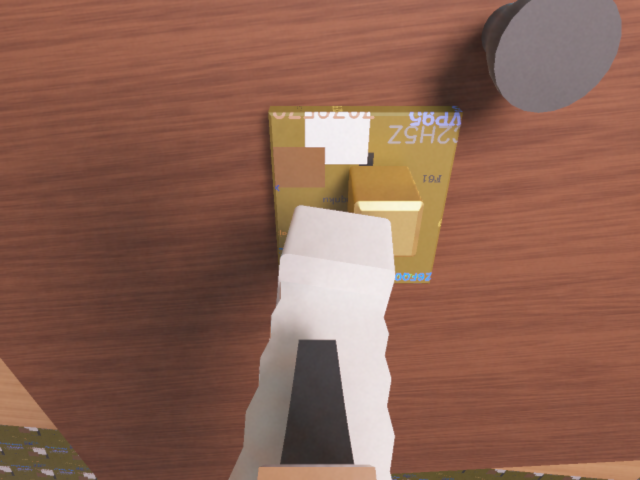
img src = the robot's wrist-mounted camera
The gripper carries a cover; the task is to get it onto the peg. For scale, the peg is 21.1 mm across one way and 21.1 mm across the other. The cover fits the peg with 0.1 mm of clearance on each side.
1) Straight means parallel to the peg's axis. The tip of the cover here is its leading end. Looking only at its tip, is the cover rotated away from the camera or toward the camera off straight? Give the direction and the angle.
Away from the camera, 2°

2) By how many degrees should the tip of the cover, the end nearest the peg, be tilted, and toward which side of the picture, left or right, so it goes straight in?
5° to the left

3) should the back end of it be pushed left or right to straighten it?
right

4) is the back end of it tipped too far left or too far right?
left

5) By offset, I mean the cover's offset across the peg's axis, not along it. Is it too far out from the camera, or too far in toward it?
Too far in toward the camera, 4.4 mm.

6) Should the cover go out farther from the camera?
Yes

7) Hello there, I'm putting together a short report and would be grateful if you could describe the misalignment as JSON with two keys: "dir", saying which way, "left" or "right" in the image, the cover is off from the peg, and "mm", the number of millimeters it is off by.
{"dir": "left", "mm": 15.7}

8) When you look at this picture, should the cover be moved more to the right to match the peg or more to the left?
right

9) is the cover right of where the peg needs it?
no

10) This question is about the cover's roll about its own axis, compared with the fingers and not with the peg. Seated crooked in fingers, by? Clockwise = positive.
+7°

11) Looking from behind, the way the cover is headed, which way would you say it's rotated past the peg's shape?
Clockwise.

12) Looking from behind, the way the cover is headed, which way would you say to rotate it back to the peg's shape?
Counterclockwise.

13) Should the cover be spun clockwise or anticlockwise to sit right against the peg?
anticlockwise
